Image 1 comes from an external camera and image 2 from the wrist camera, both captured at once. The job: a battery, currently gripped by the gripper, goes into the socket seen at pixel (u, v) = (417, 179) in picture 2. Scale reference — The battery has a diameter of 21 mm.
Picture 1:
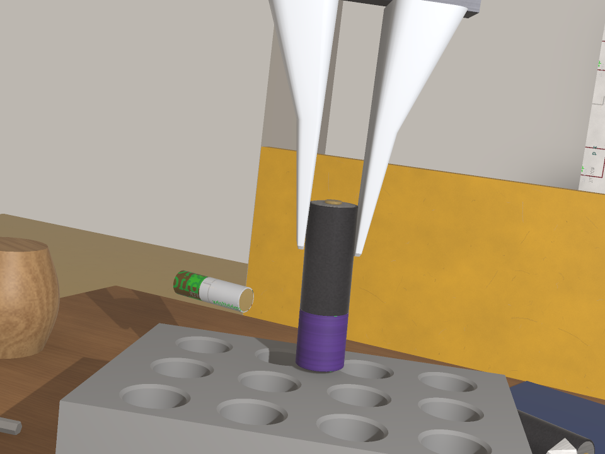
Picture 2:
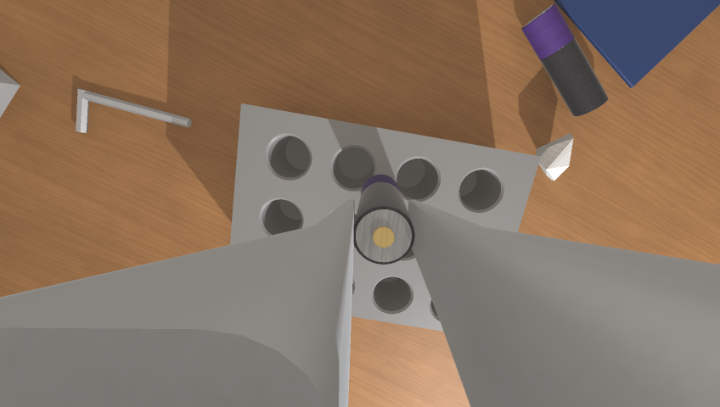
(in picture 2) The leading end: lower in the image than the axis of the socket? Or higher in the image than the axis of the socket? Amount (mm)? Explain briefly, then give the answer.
Leading end at (380, 192), socket at (417, 179)
Gap along the axis ≈ 2.2 mm
Pushed straight in, it lands at (380, 192)
Its miss has a component of 12.6 px toward the bottom of the picture
Scale that way ≈ 1.75 px/mm
Offset = 12.6 / 1.75 = 7.2 mm
=> 7.2 mm lower

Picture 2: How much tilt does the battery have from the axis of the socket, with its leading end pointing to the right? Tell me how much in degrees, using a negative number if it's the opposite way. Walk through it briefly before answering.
Leading end at (380, 192)
50 mm back along its center line: (382, 219)
If it were straight, that would be at (386, 217)
The difference has a component of 4.6 px to the left
At about 2.5 px/mm, that's 4.6 / 2.5 = 1.8 mm
Its back end leans asin(1.8 / 50) = 2° that way, so its leading end points to the right
=> 2

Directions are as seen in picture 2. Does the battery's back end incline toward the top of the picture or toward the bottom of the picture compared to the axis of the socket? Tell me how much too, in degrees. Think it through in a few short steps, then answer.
Leading end at (380, 192)
50 mm back along its center line: (382, 219)
If it were straight, that would be at (386, 217)
The difference has a component of 1.9 px toward the bottom of the picture
At about 2.4 px/mm, that's 1.9 / 2.4 = 0.8 mm
Its back end leans asin(0.8 / 50) = 1° that way, so its leading end points toward the top of the picture
=> 1° down
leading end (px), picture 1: (319, 364)
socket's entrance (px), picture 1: (364, 369)
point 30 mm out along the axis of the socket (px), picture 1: (373, 302)
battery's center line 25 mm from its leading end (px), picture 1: (324, 308)
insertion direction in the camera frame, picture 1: [-0.12, 0.98, 0.13]
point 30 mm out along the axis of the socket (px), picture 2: (428, 189)
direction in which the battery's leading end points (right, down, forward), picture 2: [0.05, -0.24, 0.97]
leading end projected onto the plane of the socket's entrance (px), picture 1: (318, 369)
